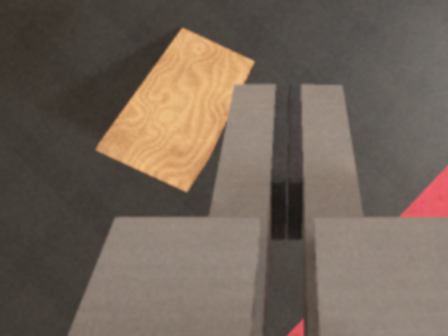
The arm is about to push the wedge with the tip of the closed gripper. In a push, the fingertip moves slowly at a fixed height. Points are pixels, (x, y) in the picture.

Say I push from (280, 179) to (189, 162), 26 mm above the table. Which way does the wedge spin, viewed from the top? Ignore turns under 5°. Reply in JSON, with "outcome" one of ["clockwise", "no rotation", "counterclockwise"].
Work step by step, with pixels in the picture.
In the picture, it goes mostly left.
The center of mass is at (181, 112). Projected to the push's height, it's at (175, 117).
The push's line passes below the center of mass.
Pushing left, below the center of mass, turns it clockwise.
Answer: {"outcome": "clockwise"}
